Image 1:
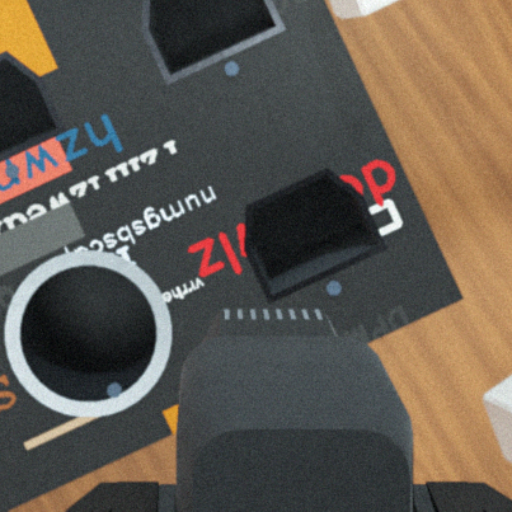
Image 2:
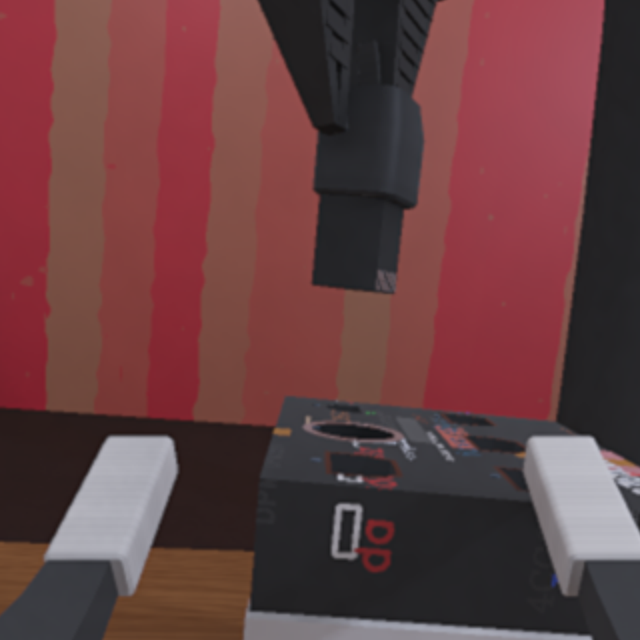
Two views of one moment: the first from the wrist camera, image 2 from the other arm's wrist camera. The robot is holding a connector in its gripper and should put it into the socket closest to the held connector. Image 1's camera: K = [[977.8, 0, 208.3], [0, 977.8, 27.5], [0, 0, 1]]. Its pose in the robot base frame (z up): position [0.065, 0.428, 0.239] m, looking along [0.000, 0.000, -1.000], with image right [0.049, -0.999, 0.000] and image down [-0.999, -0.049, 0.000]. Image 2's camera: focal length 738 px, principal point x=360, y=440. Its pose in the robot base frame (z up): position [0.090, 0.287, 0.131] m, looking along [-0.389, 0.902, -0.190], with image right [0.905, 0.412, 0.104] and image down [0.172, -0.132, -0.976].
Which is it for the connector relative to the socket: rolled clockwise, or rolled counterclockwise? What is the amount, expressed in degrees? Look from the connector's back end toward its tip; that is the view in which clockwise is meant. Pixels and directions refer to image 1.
clockwise, 25°
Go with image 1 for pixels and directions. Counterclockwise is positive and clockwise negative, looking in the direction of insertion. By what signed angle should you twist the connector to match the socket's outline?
+25°
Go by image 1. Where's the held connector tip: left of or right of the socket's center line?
left
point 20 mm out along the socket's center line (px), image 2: x=373, y=360
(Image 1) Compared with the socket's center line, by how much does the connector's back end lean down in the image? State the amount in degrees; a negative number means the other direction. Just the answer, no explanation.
0
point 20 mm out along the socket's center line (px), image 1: x=323, y=265
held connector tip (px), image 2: x=356, y=290
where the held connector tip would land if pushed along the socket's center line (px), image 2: x=340, y=452
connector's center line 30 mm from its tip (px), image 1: x=295, y=491
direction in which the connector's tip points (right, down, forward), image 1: [0.00, 0.00, 1.00]
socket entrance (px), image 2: x=362, y=465
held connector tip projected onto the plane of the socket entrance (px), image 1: x=256, y=285
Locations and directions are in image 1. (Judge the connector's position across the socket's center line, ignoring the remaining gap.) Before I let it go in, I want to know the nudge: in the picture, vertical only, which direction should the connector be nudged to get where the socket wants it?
Up
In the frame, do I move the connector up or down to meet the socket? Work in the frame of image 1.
up
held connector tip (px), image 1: x=271, y=362
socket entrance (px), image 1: x=307, y=231
